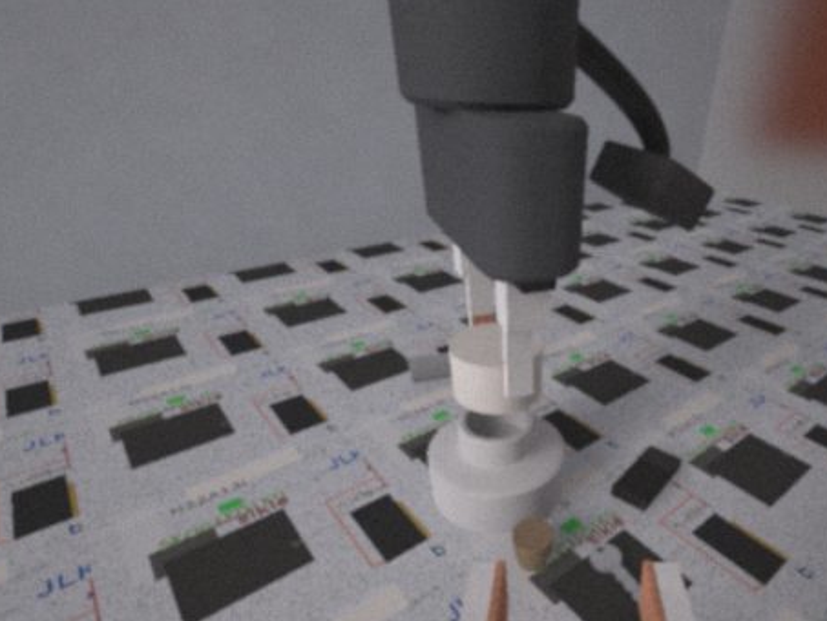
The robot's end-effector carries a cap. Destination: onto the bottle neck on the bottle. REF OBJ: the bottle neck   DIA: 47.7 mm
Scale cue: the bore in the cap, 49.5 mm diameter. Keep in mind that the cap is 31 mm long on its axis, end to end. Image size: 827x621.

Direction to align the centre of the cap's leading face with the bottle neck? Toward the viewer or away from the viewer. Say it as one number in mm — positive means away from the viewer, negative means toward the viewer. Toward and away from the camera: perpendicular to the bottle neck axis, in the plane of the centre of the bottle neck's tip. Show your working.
Bottom at (498, 388), bottle neck at (496, 418)
Gap along the axis ≈ 18.0 mm
Pushed straight on, it lands at (499, 412)
Its miss has a component of 6.0 px away from the viewer
Scale that way ≈ 0.94 px/mm
Offset = 6.0 / 0.94 = 6.4 mm
So: -6.4
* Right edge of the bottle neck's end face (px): (532, 417)
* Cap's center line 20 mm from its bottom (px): (496, 360)
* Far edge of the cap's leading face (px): (497, 366)
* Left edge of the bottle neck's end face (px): (458, 420)
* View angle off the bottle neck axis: 53°
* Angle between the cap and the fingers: 0°
